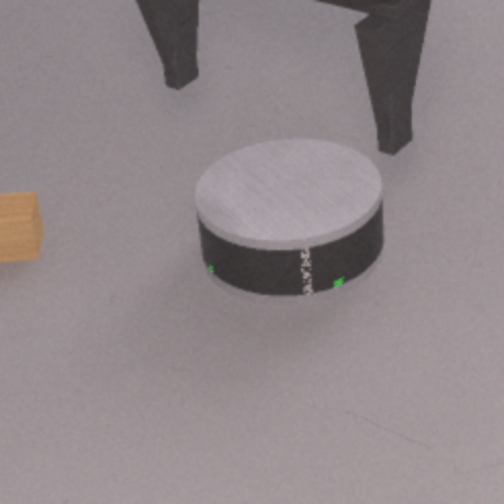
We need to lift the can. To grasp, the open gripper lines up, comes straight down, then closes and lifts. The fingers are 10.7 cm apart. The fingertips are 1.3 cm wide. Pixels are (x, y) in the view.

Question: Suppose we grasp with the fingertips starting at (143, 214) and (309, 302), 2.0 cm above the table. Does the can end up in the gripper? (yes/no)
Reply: no
